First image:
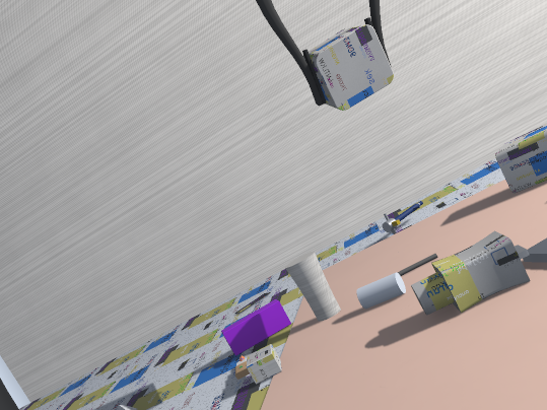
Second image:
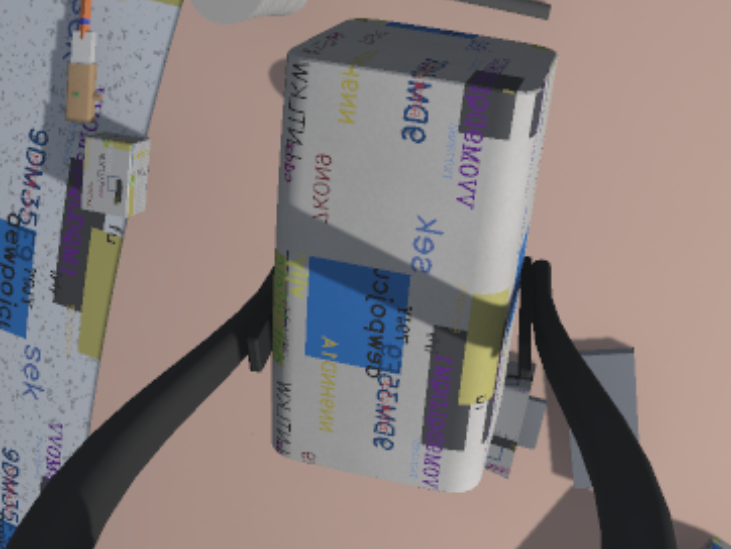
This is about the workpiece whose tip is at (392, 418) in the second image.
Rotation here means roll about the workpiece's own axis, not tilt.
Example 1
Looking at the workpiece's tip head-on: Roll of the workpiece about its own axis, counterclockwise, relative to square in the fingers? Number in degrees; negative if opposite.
6
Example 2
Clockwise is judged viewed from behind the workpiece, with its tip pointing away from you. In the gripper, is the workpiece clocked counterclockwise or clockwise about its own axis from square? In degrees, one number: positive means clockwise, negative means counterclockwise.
6
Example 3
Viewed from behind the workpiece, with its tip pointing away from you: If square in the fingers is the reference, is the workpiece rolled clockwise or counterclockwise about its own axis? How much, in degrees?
Clockwise, 6°
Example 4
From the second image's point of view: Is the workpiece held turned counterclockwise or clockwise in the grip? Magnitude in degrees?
Clockwise, 6°
